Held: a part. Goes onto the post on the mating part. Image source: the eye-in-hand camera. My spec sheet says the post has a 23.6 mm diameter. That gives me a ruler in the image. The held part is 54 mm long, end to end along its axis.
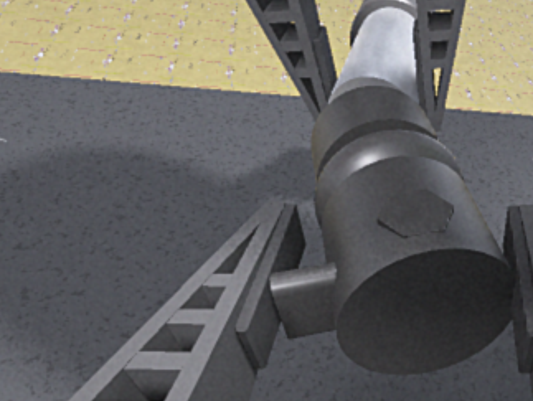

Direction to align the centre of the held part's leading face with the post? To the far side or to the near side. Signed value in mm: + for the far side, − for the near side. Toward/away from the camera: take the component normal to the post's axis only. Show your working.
Leading end at (372, 144), post at (371, 122)
Gap along the axis ≈ 14.8 mm
Pushed straight on, it lands at (379, 116)
Its miss has a component of 8.3 px to the near side
Scale that way ≈ 3.61 px/mm
Offset = 8.3 / 3.61 = 2.3 mm
Answer: 2.3

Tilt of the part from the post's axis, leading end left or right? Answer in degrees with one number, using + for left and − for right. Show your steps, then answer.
Leading end at (372, 144)
50 mm back along its center line: (425, 301)
If it were straight, that would be at (335, 302)
The difference has a component of 86.4 px right
At about 6.38 px/mm, that's 86.4 / 6.38 = 13.5 mm
Its tail end leans asin(13.5 / 50) = 16° that way, so its leading end points left
Answer: 16

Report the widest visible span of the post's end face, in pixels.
93 px

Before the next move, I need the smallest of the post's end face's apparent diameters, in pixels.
83 px

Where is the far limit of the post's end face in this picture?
(362, 160)

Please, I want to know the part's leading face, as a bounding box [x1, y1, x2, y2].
[310, 84, 430, 194]

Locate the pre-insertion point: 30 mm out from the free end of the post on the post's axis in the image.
(354, 186)

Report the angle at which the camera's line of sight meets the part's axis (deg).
30°

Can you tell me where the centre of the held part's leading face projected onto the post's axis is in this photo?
(363, 151)
